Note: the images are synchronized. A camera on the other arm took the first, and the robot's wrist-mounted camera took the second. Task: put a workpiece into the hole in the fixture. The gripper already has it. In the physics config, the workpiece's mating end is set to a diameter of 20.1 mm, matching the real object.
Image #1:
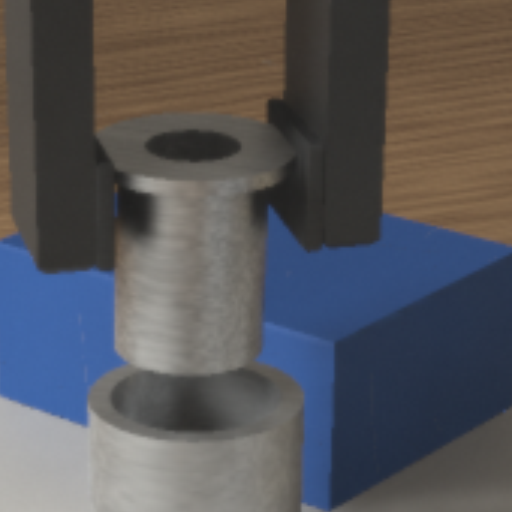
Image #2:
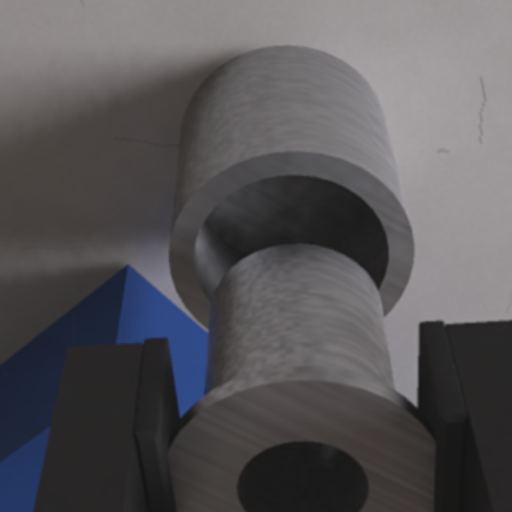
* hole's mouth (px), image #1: (195, 396)
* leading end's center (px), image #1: (188, 344)
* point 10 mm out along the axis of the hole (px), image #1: (196, 327)
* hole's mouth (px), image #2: (290, 259)
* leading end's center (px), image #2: (295, 316)
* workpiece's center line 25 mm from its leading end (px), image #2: (301, 467)
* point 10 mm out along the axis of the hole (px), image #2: (294, 310)
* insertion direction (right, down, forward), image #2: [0.03, -0.58, 0.81]
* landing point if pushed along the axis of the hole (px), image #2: (293, 287)
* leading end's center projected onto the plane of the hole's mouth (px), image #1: (188, 384)
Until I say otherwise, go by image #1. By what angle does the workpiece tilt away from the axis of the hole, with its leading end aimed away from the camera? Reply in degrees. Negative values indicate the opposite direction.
+0.6
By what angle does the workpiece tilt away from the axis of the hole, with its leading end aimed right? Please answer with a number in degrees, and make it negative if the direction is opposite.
-1.2
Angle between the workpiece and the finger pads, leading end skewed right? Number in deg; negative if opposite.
-1.0
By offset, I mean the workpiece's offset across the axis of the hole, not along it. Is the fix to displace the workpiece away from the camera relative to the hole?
No
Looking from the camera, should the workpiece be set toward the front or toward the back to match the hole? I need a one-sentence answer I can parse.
It should be set toward the front.
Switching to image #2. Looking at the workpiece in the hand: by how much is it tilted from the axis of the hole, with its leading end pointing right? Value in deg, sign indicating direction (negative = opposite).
+1.0
